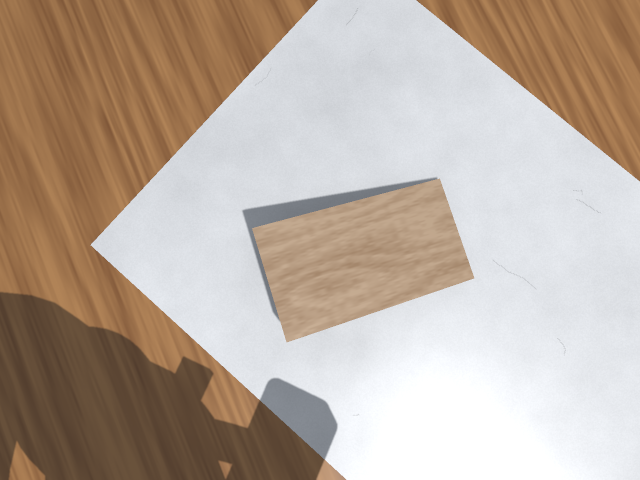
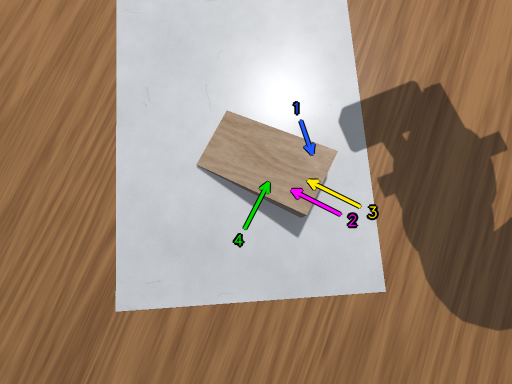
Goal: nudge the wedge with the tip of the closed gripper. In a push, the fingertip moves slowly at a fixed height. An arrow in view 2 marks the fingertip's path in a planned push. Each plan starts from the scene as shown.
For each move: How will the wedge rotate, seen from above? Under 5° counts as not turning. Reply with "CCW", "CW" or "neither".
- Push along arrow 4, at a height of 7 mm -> neither
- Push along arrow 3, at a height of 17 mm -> neither
